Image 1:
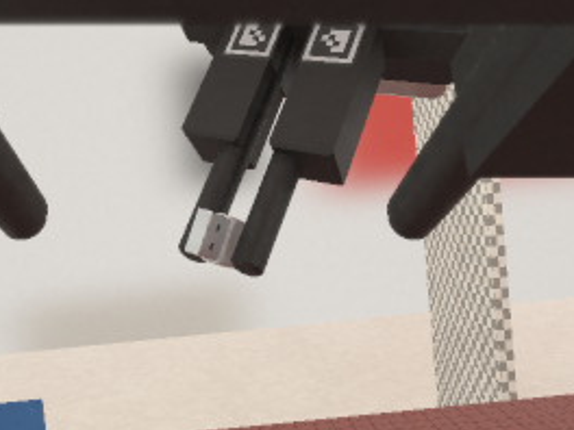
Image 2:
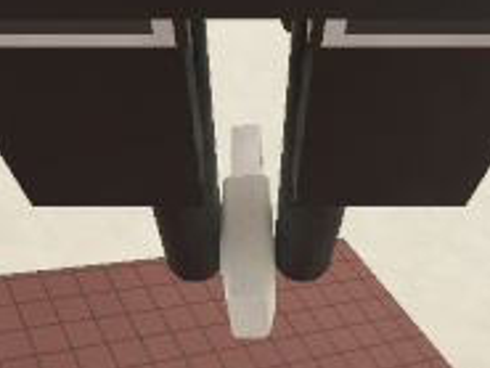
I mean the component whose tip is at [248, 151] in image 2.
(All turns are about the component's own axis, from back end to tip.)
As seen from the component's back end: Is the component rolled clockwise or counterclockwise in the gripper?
counterclockwise
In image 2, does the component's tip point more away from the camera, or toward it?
away
